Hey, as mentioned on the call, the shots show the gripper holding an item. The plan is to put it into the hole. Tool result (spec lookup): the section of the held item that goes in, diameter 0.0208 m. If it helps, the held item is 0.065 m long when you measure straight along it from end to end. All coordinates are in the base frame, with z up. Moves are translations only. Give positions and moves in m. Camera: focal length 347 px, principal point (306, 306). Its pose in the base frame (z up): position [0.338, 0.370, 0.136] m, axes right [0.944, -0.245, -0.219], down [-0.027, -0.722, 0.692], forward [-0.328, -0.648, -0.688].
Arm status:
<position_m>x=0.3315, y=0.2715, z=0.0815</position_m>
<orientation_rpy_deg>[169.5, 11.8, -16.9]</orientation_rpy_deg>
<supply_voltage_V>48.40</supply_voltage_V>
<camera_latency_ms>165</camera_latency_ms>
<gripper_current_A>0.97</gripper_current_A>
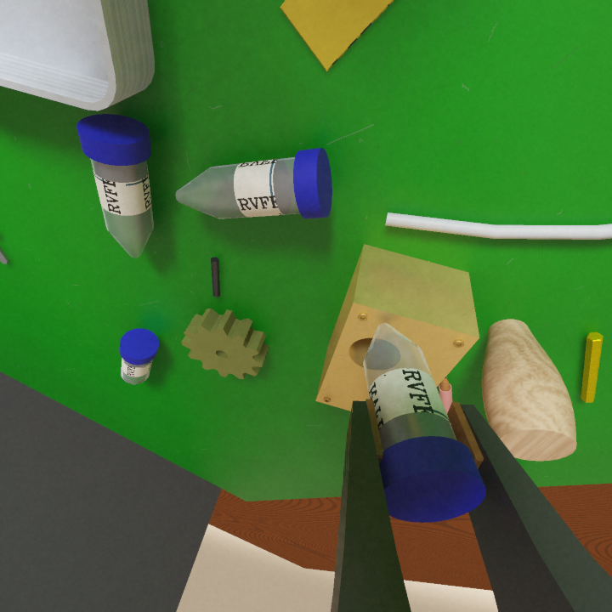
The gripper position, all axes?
x=0.3315, y=0.2715, z=0.0815

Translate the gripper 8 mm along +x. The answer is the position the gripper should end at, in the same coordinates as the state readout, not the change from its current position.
x=0.3395, y=0.2715, z=0.0815

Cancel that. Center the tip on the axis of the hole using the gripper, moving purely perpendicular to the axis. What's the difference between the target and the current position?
x=-0.0063, y=-0.0200, z=0.0000
